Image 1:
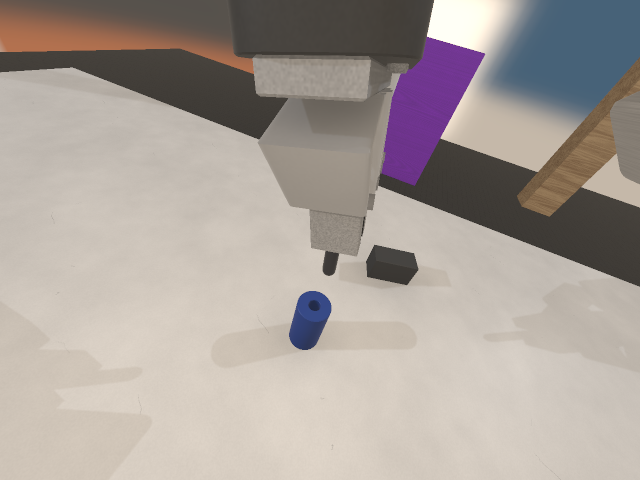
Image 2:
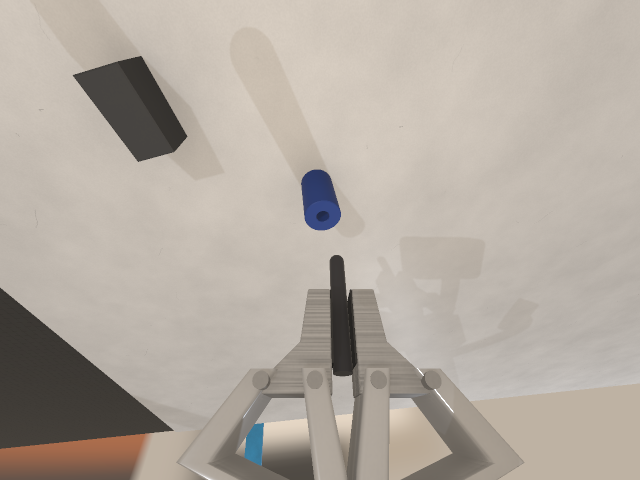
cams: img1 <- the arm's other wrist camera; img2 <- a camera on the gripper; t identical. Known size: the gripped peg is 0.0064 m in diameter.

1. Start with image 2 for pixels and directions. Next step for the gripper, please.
Tilt the gripped peg's rear end 7° right and 6° to the near side, pivoting on its tip. Shift the gripped peg 2.6 mm left and 0.6 mm to the far side. Then push it straight in.

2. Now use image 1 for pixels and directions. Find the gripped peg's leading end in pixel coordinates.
(328, 273)

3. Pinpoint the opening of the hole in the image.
(314, 305)

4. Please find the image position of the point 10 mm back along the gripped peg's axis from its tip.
(331, 258)

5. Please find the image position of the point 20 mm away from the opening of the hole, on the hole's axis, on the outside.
(322, 284)

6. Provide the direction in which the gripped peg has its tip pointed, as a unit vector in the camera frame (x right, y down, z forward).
[-0.13, 0.81, 0.57]

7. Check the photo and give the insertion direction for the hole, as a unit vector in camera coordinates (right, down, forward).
[-0.21, 0.71, 0.67]

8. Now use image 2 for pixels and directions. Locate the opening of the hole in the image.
(322, 216)

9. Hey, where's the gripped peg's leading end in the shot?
(336, 256)

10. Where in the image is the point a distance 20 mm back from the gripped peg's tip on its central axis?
(338, 296)

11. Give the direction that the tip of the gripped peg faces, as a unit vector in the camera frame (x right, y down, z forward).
[0.00, -0.74, 0.67]

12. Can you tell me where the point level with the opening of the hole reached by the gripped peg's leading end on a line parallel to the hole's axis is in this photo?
(327, 214)

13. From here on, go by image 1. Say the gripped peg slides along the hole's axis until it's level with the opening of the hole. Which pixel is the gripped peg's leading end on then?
(315, 309)

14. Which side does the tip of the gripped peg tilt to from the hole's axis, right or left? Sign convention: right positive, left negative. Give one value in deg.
7

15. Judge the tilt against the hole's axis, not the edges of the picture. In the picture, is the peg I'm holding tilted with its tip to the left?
No
